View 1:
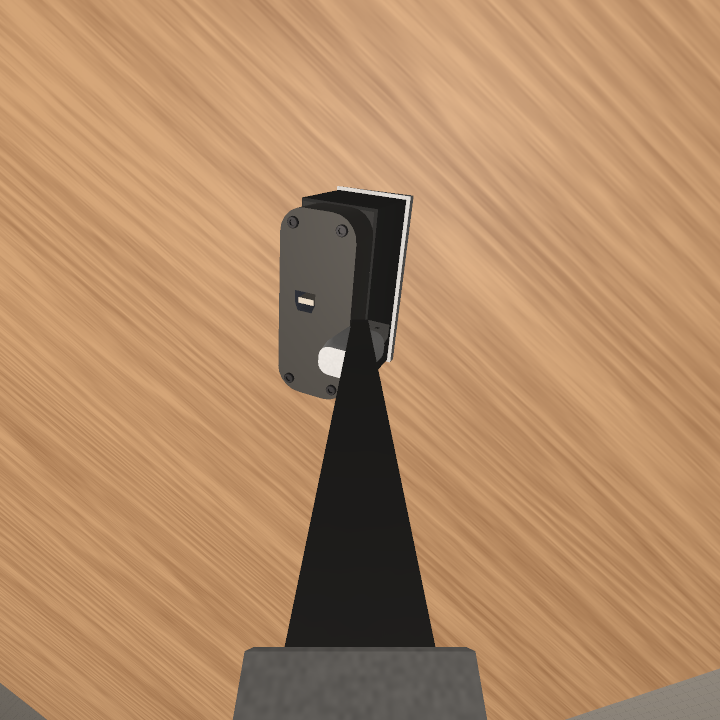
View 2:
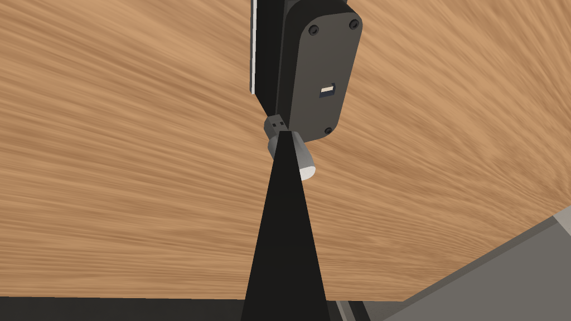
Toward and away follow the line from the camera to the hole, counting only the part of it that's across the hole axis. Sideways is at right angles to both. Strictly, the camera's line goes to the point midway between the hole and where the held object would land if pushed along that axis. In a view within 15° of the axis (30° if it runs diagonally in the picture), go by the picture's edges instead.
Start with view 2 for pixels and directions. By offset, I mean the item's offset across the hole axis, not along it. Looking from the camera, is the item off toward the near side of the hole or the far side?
Near side
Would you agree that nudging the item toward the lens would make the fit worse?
Yes
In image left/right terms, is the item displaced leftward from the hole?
Yes
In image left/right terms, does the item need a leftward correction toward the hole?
No
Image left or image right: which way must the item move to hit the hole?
Image right
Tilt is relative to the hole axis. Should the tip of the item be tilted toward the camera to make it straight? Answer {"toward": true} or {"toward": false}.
{"toward": false}
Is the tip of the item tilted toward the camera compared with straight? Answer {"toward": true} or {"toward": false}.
{"toward": true}
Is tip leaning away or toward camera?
toward
